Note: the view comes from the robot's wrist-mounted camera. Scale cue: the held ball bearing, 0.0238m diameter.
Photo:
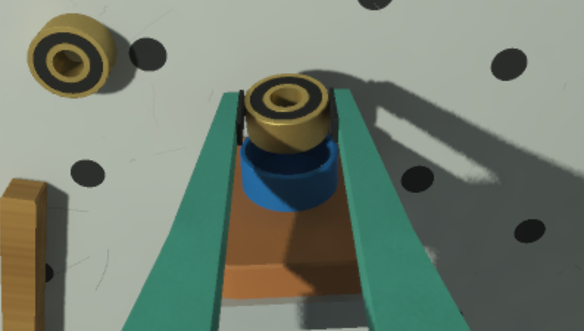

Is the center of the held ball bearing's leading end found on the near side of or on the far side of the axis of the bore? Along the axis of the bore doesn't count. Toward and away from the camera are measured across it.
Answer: Far side
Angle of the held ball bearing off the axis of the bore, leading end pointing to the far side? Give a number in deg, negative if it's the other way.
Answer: 7
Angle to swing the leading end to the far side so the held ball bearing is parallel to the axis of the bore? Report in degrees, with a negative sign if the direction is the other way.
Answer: -7
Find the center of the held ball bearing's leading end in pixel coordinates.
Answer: (288, 125)
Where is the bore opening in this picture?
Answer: (289, 148)
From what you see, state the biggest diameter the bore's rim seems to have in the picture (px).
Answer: 84
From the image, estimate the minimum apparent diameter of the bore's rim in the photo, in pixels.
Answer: 48
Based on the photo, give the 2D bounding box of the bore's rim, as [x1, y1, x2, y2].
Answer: [247, 125, 331, 173]
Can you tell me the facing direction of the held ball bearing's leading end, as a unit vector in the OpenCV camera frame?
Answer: [0.06, 0.83, 0.56]
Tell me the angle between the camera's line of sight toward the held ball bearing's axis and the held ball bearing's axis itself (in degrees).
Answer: 50
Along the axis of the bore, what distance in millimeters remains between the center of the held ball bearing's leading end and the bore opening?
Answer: 4.7 mm
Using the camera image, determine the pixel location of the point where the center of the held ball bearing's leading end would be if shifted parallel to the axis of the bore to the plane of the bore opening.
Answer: (288, 139)
